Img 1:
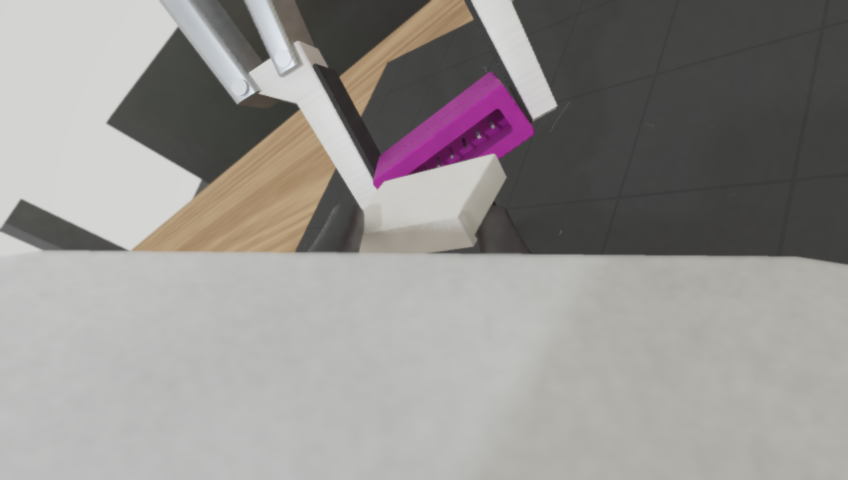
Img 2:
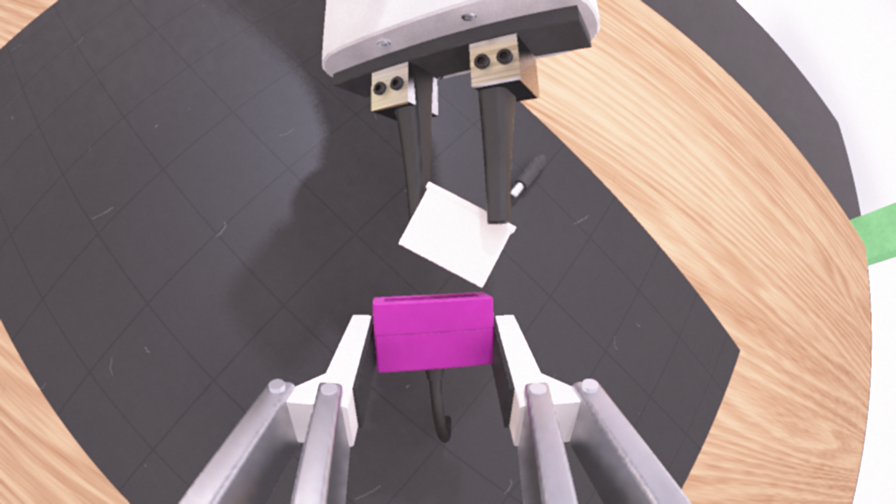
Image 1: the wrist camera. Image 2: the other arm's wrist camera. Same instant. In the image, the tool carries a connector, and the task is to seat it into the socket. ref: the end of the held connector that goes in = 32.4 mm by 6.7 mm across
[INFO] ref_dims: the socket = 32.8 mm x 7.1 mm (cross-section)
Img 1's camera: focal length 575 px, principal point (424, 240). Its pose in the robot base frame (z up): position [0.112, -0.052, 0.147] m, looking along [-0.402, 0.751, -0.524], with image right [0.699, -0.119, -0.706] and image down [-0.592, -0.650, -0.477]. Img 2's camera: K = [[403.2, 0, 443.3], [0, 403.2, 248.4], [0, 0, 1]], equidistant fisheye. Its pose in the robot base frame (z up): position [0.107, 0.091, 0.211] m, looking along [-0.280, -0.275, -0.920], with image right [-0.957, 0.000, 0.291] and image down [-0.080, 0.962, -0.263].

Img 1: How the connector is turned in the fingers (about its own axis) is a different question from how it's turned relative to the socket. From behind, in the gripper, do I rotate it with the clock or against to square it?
with
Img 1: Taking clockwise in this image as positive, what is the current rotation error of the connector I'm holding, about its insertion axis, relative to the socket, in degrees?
+11°
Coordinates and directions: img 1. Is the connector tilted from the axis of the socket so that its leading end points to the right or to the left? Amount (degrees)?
26° right
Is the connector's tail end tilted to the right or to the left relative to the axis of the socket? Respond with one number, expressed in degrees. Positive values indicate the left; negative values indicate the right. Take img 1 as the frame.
26
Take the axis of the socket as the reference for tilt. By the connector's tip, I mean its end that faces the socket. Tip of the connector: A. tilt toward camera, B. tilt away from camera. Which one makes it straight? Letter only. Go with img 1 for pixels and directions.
B
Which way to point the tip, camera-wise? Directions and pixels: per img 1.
Away from the camera.
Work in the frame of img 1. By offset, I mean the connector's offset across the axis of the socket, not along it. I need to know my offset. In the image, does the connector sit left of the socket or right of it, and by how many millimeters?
Left of it, 3.2 mm
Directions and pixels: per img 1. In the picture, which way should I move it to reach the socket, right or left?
right
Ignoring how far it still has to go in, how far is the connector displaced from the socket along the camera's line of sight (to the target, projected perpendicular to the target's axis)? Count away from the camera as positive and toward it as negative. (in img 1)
+1.6 mm
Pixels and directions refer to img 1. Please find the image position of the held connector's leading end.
(441, 179)
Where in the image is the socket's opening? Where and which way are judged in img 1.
(452, 158)
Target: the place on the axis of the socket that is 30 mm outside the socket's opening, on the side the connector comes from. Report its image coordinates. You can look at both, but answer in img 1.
(458, 199)
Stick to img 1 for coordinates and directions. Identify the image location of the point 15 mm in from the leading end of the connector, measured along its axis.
(415, 217)
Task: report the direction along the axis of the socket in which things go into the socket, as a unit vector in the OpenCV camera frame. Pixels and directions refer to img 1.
[0.00, -0.41, 0.91]
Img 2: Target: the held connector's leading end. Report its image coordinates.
(440, 265)
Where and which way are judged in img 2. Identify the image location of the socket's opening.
(431, 297)
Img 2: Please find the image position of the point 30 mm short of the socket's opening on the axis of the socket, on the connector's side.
(428, 211)
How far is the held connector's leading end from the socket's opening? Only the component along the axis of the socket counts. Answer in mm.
11.1 mm
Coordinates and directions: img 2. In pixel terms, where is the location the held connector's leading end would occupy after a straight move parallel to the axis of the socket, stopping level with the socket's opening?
(441, 297)
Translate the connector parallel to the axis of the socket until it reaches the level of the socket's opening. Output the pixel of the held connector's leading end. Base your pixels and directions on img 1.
(440, 166)
